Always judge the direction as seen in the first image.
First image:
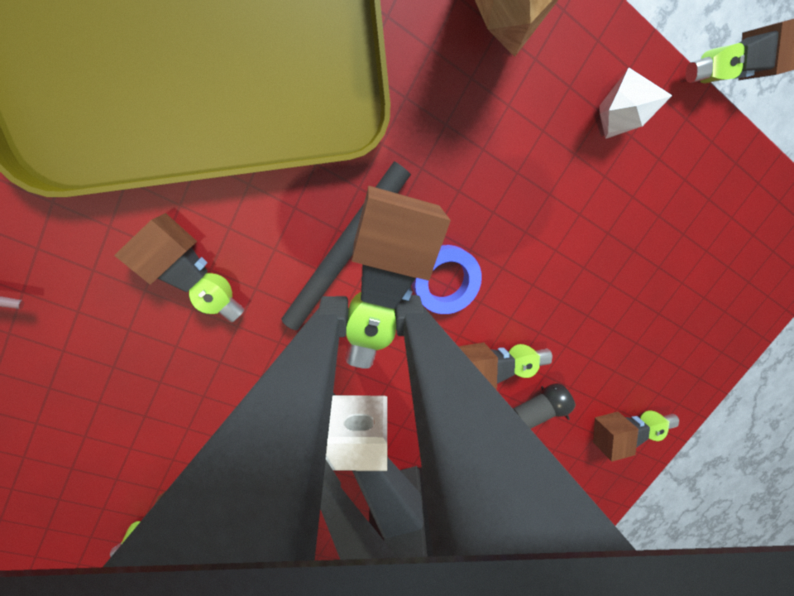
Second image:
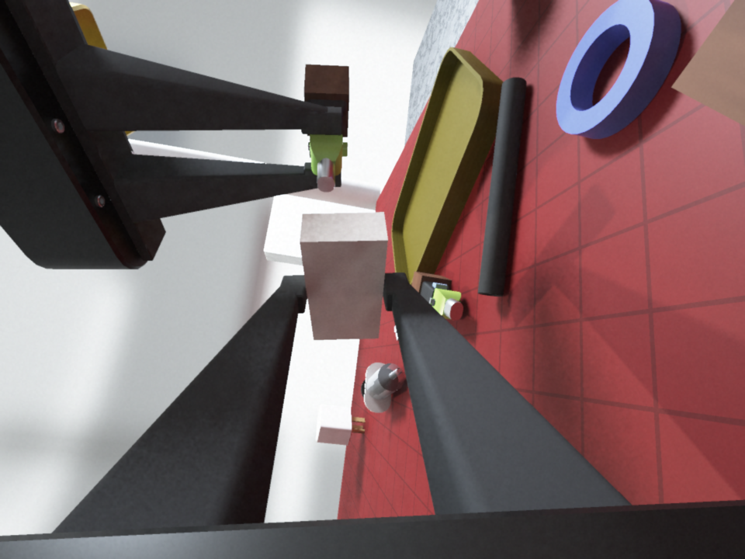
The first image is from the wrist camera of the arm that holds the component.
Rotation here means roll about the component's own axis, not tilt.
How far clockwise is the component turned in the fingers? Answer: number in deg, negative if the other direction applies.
0

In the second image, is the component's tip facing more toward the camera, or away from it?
toward
